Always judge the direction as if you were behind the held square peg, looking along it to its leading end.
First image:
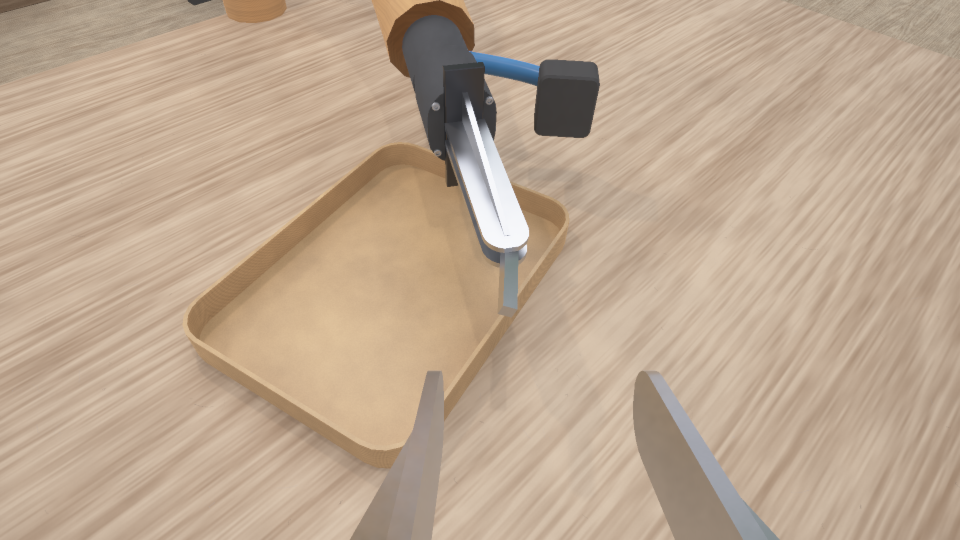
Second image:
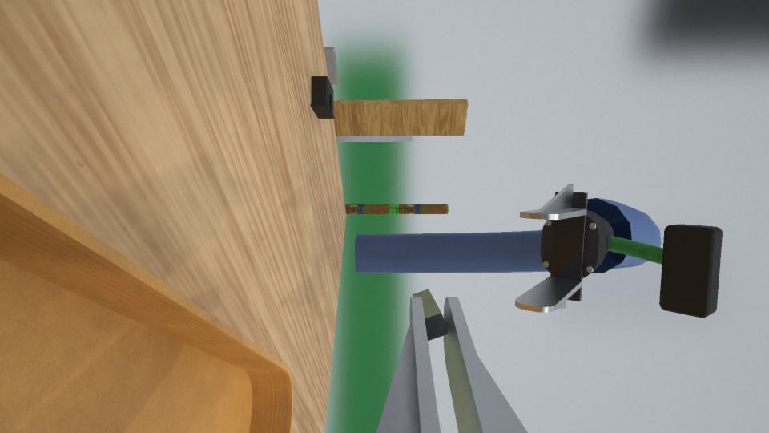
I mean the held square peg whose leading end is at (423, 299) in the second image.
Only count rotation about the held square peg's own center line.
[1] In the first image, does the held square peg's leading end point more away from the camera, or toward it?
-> toward

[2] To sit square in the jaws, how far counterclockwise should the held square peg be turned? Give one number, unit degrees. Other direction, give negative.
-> -19
